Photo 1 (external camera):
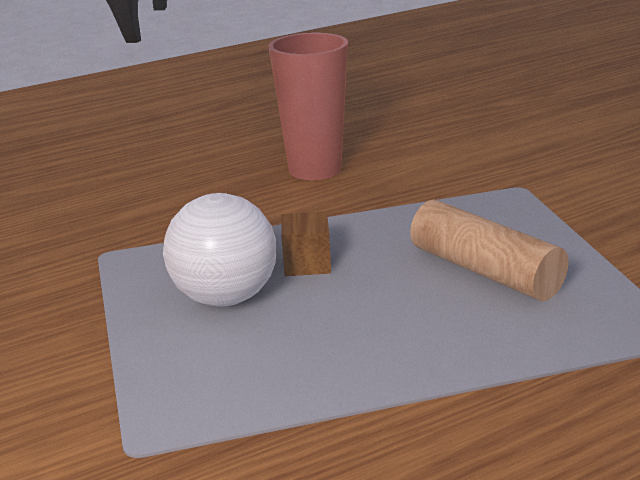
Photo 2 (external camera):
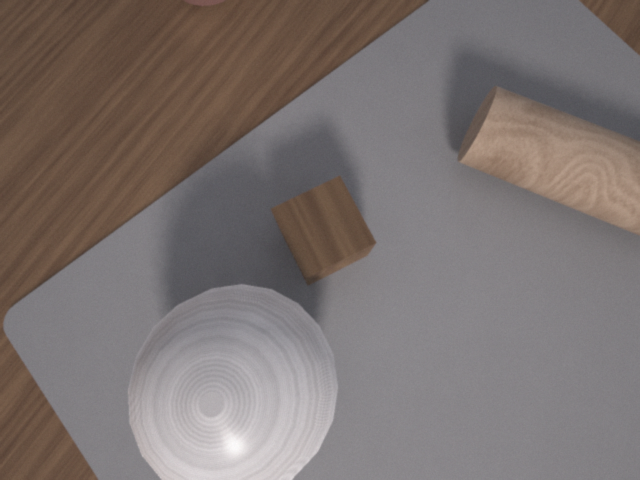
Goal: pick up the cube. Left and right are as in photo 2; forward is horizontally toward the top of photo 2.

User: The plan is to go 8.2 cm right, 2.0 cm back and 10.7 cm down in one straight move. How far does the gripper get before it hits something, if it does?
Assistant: All the way
